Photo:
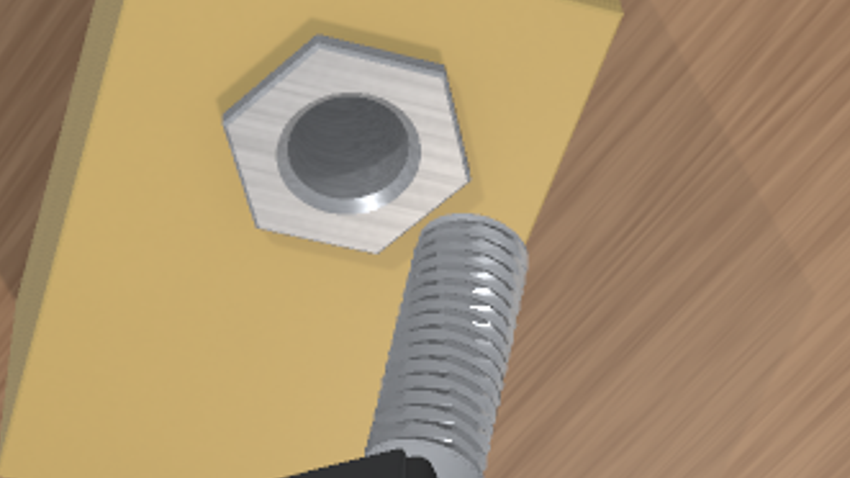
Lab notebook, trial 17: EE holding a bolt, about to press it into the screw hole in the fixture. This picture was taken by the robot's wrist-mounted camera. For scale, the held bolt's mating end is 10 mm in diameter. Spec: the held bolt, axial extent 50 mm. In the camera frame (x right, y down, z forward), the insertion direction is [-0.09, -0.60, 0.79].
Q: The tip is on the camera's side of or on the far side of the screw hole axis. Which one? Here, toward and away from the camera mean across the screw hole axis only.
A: camera's side
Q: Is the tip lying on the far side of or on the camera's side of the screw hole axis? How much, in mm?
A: 2 mm to the camera's side
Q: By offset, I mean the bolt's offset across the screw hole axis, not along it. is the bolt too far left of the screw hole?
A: no
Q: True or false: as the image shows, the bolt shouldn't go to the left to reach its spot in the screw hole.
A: False
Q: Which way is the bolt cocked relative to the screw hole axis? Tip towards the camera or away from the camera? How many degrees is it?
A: 13° towards
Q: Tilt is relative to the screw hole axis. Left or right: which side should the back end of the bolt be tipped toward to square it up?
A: Right
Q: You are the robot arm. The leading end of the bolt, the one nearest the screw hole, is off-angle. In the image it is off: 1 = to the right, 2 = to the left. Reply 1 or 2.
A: 1
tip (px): [473, 248]
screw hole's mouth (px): [348, 154]
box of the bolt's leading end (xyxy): [419, 211, 528, 284]
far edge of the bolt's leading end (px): [480, 284]
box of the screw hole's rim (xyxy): [288, 102, 409, 204]
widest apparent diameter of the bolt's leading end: 111 px
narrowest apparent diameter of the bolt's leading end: 70 px
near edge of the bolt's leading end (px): [466, 211]
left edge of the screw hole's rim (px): [288, 162]
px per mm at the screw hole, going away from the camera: 9.0
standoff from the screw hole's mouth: 20 mm
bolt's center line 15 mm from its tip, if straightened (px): [492, 356]
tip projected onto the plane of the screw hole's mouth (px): [452, 126]
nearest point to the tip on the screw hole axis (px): [360, 278]
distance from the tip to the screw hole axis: 10 mm
